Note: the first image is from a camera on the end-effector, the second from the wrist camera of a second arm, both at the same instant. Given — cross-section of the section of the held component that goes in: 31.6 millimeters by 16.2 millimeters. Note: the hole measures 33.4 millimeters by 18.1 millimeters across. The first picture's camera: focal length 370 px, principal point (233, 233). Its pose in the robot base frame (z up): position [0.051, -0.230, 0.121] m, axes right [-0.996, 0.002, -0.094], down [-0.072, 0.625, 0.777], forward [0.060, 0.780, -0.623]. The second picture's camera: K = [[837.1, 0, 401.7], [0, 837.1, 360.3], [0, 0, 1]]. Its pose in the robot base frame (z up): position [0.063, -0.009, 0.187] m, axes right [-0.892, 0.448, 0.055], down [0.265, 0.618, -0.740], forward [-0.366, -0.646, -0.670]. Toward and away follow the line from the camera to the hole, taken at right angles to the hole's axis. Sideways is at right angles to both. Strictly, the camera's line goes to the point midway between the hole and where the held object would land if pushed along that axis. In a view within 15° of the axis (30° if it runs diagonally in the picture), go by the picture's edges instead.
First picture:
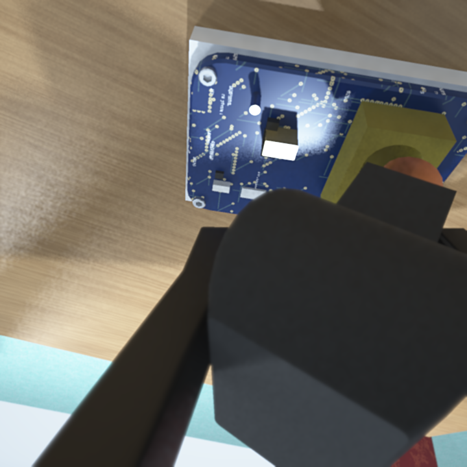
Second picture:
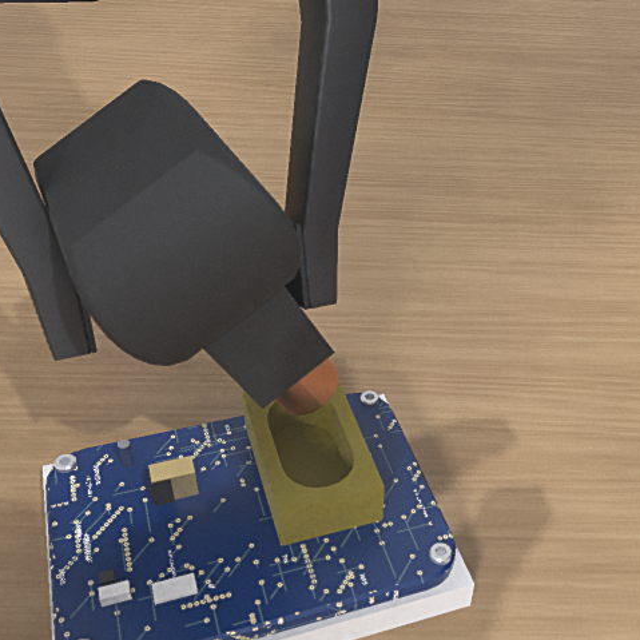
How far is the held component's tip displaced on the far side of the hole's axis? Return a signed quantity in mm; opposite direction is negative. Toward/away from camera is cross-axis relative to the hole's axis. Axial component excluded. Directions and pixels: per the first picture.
-6.8
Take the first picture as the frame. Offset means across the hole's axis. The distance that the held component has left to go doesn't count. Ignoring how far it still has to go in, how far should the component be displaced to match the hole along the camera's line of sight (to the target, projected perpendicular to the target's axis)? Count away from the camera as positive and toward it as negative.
+6.8 mm
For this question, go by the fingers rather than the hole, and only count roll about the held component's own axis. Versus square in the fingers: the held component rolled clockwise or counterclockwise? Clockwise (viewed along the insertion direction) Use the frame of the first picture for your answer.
Clockwise
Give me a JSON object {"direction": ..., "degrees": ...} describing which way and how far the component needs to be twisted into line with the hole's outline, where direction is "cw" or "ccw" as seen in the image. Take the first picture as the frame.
{"direction": "cw", "degrees": 9}
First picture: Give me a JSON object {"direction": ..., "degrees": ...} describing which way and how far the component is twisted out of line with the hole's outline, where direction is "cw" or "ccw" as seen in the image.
{"direction": "ccw", "degrees": 9}
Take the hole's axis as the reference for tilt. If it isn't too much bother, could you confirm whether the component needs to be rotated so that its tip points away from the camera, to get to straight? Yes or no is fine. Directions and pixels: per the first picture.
No
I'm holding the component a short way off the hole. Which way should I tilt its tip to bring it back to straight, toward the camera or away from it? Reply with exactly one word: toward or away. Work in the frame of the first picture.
toward
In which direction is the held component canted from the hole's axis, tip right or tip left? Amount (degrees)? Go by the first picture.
Right, 22 degrees
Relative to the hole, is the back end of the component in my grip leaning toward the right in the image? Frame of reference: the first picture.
No
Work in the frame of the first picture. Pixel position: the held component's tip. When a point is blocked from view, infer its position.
(401, 203)
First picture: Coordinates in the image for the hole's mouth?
(380, 186)
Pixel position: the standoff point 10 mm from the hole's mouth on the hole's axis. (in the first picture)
(385, 208)
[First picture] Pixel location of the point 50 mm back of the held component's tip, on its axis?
(331, 333)
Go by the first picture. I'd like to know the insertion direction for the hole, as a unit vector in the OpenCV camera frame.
[0.09, -0.78, 0.62]
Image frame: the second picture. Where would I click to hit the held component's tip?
(299, 372)
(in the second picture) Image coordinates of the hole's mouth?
(309, 437)
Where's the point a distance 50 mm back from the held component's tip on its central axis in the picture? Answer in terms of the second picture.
(177, 233)
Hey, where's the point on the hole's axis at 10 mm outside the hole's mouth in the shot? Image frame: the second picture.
(309, 409)
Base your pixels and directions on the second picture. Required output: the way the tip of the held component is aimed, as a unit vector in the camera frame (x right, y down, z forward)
[0.42, 0.59, 0.69]
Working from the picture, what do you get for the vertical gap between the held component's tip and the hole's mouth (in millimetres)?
15.4 mm
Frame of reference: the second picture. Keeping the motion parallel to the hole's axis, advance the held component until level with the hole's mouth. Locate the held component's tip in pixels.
(301, 415)
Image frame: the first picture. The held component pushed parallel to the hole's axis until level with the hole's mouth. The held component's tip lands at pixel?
(391, 167)
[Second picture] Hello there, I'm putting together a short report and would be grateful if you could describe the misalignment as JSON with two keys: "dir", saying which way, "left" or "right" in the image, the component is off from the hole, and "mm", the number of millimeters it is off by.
{"dir": "left", "mm": 2.0}
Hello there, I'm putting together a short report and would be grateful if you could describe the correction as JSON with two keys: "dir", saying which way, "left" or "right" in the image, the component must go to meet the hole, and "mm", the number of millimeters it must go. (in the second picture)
{"dir": "right", "mm": 2.0}
